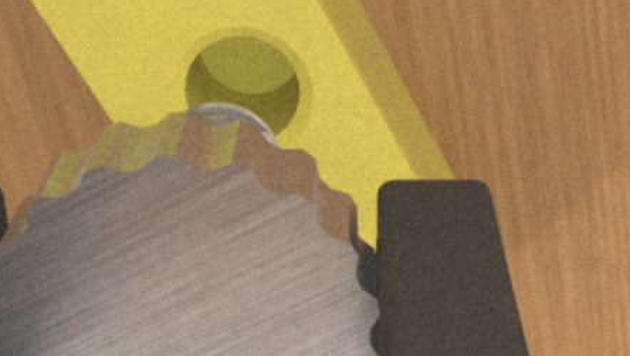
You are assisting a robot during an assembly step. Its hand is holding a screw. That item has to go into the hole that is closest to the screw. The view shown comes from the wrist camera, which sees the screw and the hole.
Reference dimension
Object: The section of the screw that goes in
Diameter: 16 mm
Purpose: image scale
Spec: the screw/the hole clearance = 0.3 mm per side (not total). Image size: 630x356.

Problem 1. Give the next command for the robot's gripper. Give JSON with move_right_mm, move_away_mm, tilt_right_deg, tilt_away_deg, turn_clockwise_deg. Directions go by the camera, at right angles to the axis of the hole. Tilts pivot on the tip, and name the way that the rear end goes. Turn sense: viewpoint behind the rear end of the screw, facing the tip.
{"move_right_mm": 1.1, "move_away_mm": 0.6, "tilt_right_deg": 0, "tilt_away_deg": 0, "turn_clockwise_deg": 0}

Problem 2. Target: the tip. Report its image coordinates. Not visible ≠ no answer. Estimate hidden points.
(220, 157)

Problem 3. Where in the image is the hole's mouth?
(241, 96)

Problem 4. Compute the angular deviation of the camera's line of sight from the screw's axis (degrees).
24°

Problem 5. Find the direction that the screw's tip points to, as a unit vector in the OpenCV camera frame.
[0.00, -0.50, 0.87]

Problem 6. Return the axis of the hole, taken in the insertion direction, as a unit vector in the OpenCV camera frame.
[0.00, -0.50, 0.87]

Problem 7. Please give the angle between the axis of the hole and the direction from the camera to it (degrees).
21°

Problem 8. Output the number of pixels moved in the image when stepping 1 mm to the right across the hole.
7.0

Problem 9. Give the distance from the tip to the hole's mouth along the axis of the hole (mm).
23.6 mm

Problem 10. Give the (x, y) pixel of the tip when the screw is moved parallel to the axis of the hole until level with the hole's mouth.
(234, 91)
